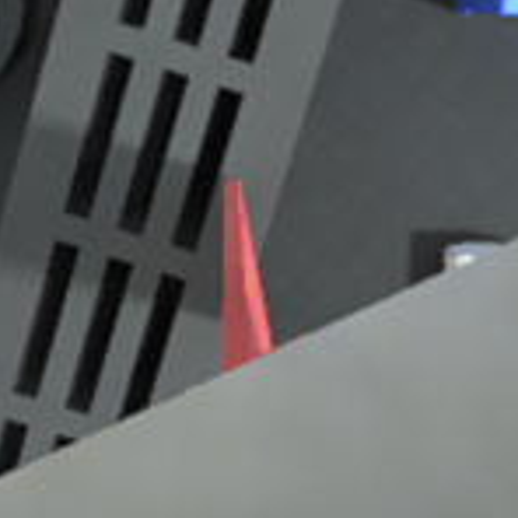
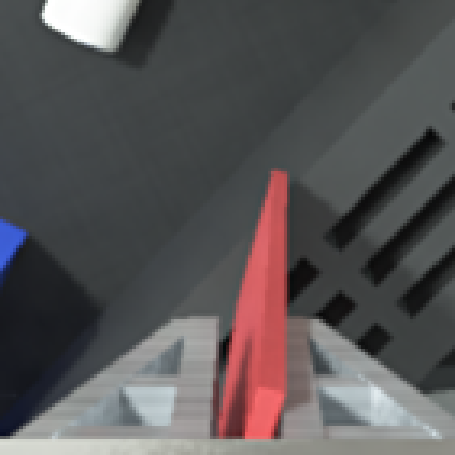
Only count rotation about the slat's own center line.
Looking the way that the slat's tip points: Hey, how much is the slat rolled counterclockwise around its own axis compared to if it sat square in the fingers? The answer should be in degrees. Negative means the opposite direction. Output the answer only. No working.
-15
